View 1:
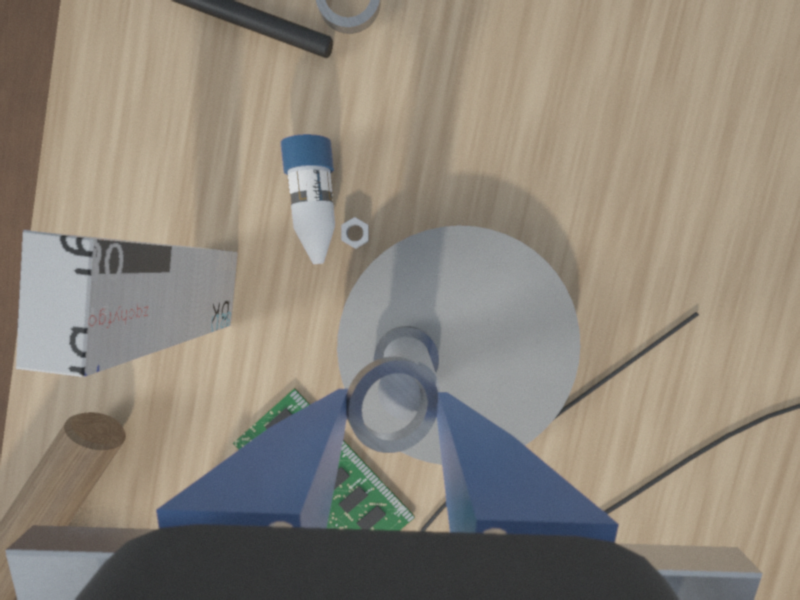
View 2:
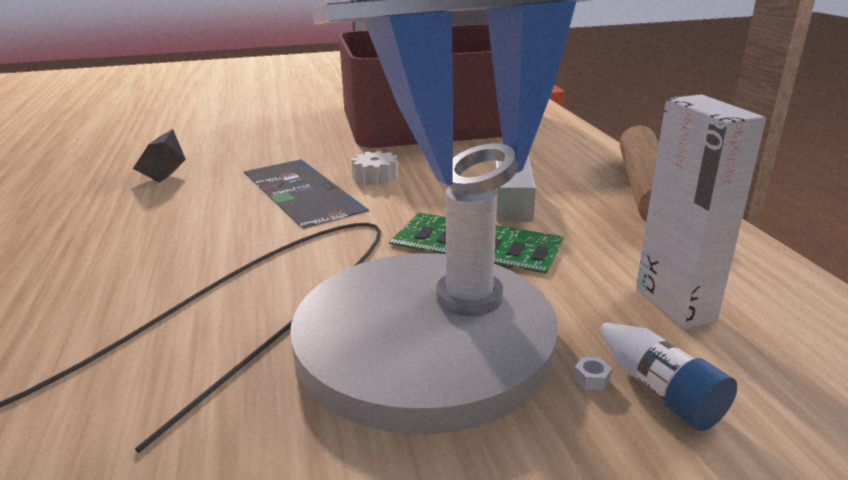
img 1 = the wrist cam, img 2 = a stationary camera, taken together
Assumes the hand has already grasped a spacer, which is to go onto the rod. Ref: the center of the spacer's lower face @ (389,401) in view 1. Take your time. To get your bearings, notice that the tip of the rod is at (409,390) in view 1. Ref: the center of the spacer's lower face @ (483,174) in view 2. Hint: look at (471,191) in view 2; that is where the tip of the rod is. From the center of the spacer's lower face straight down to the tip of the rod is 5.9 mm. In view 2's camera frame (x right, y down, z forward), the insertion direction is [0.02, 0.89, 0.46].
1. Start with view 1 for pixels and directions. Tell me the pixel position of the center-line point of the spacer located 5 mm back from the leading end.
(394,405)
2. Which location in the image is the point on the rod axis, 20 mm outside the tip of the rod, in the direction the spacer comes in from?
(410,410)
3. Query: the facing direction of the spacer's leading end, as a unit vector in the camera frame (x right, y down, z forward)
[-0.32, -0.09, 0.94]
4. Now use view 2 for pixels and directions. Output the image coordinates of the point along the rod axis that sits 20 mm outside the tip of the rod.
(472,147)
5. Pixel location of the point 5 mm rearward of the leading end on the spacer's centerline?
(479,164)
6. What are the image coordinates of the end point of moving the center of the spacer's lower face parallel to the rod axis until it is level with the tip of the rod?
(482,187)
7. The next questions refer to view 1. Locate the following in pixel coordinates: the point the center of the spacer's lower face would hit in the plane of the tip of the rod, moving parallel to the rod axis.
(390,395)
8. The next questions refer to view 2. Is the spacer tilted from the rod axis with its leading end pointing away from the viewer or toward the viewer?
Away
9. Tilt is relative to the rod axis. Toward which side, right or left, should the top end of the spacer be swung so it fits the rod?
right
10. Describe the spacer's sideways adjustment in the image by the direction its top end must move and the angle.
Right, 16.4°
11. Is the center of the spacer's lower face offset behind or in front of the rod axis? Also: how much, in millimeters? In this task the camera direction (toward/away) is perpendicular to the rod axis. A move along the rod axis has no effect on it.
5 mm behind
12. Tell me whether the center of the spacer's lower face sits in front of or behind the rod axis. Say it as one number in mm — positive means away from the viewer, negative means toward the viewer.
+5
